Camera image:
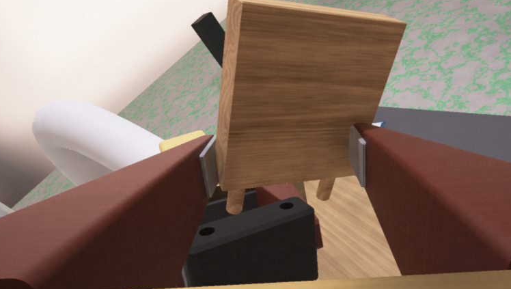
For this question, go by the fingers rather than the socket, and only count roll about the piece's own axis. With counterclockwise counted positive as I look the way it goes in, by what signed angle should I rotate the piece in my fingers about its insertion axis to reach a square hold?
-24°
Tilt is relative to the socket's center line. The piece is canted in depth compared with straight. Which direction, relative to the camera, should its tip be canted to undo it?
Toward the camera
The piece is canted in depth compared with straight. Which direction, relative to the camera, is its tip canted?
Away from the camera
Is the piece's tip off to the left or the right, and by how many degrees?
The left, 14°
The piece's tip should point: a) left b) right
b
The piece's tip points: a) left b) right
a
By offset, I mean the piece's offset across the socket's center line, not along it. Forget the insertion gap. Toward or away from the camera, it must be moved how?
Away from the camera
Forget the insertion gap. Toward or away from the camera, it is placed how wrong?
Too much toward the camera
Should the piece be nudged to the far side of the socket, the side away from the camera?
Yes
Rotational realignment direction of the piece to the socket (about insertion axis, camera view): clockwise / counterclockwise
counterclockwise
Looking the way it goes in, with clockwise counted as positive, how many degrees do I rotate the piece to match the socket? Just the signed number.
-2
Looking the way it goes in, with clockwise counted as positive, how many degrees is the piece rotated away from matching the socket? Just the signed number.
+2
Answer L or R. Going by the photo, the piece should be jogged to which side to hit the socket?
L
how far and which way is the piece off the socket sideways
15.1 mm right
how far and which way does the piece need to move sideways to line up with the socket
15.1 mm left
